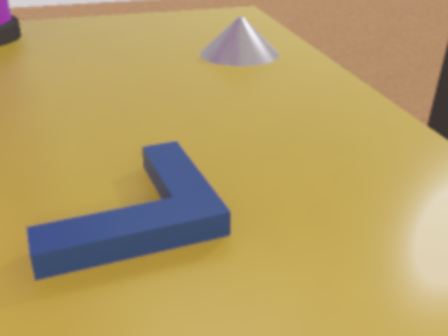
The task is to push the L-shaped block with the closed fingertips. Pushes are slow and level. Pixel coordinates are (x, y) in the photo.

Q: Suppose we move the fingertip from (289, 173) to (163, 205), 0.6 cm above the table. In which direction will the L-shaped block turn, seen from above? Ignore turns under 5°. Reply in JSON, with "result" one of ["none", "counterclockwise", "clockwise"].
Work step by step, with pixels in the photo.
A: In the photo, it goes mostly left.
The center of mass is at (149, 208).
The push's line passes through the center of mass.
Pushing left, through the center of mass, slides it with almost no turn.
Answer: {"result": "none"}
